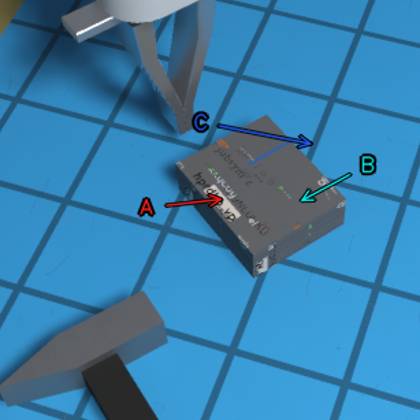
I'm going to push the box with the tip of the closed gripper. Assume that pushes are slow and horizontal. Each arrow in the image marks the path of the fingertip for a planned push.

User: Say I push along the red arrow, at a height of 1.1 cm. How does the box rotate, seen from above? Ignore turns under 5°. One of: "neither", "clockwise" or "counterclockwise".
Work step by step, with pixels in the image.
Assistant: The push goes from (166, 205) to (220, 199).
In the image, it goes mostly right.
The center of mass is at (260, 194).
The push's line passes through the center of mass.
Pushing right, through the center of mass, slides it with almost no turn.
Answer: neither
